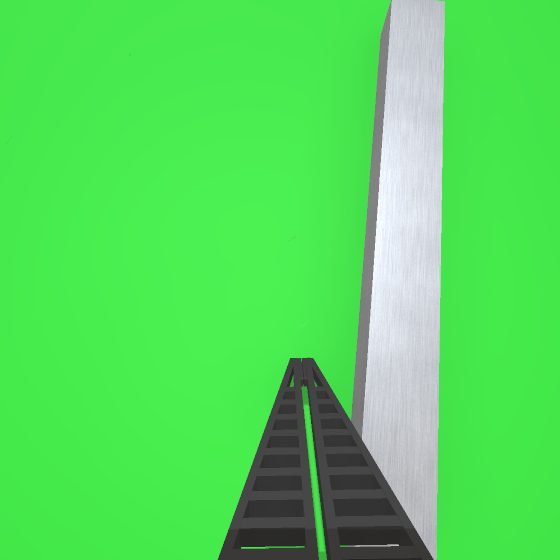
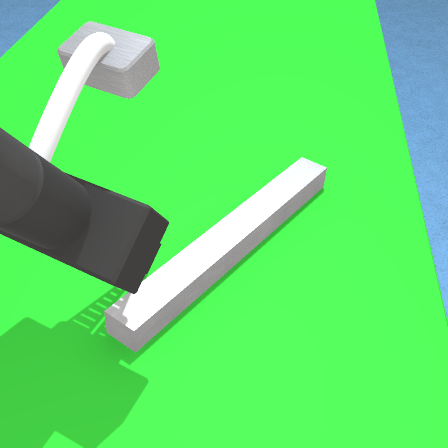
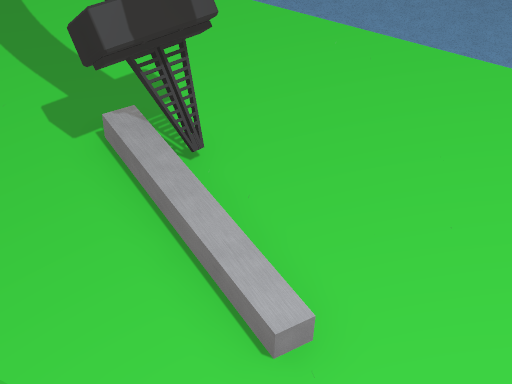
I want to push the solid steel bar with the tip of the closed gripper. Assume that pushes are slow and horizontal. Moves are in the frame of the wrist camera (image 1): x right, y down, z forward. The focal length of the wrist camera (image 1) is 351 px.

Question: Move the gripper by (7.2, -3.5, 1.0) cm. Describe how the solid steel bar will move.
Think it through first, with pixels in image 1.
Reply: The push goes from (301, 361) to (451, 285).
In image 1, it goes mostly right.
The center of mass is at (400, 230).
The push's line passes below the center of mass.
Pushing right, below the center of mass, turns it counterclockwise.
Answer: It slides, and turns counterclockwise by about 20° (seen from above).

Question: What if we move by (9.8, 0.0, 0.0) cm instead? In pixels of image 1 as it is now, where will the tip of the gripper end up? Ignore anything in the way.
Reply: (519, 361)
